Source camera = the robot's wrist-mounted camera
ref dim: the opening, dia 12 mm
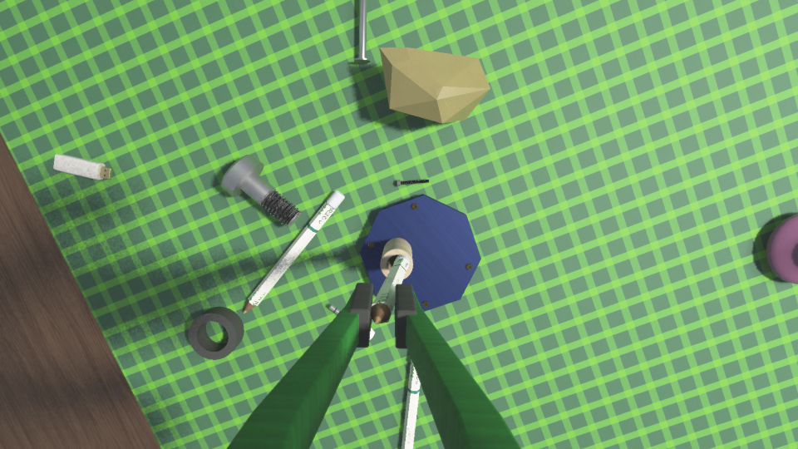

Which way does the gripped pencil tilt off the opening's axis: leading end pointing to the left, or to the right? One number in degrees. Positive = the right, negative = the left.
4.0
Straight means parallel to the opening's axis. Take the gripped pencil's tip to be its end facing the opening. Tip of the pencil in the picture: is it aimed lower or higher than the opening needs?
lower
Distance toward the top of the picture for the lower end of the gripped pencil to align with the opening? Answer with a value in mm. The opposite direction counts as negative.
-3
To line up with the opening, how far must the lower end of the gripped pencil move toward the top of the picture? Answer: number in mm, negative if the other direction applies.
-3
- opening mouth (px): [396, 265]
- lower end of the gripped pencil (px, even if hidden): [402, 261]
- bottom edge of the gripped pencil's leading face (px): [402, 267]
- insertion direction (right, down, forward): [0.03, -0.14, 0.99]
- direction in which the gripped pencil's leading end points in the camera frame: [0.10, -0.09, 0.99]
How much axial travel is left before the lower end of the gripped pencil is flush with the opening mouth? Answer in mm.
Unclear from nearly end-on: about 0 to 7 mm. A side view would help.
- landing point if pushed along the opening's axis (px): [402, 261]
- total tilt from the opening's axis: 5.1 deg
